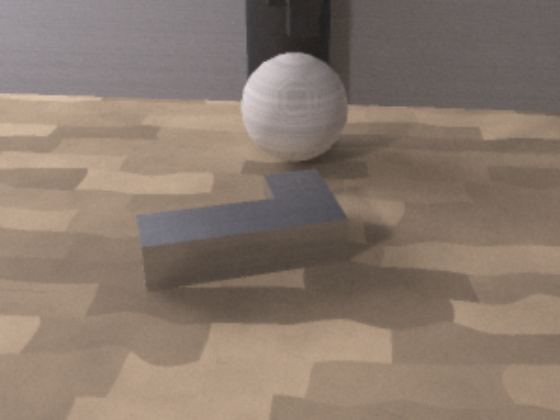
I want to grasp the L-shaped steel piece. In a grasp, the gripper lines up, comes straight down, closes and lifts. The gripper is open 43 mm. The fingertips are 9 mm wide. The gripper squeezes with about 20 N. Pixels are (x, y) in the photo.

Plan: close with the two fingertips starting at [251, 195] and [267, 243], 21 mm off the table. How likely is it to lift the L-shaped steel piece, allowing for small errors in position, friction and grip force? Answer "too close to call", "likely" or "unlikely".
too close to call
